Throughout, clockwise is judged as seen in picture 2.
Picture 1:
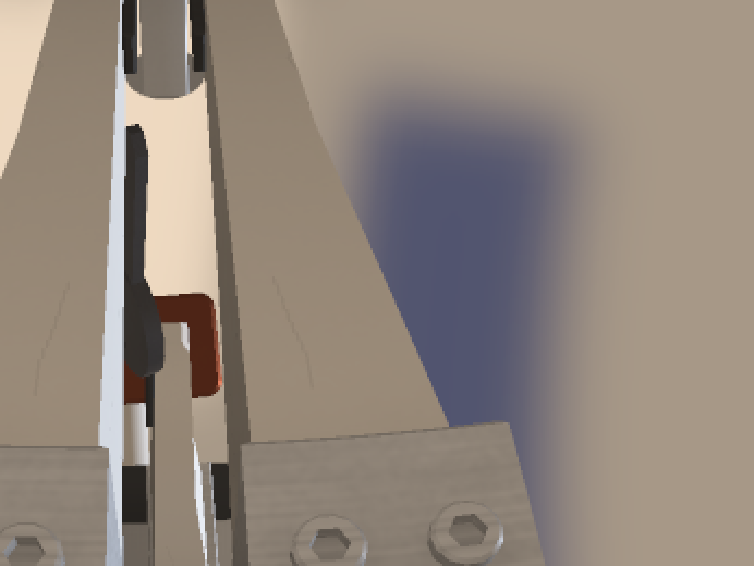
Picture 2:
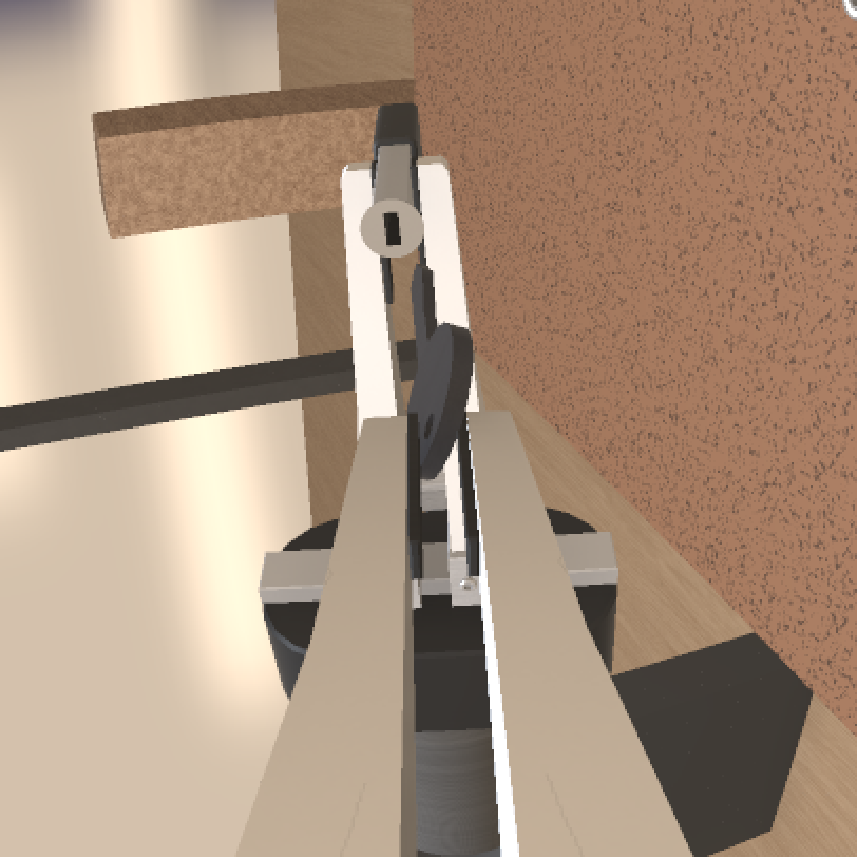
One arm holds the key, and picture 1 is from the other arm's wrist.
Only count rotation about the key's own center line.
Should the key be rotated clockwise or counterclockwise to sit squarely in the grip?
Counterclockwise
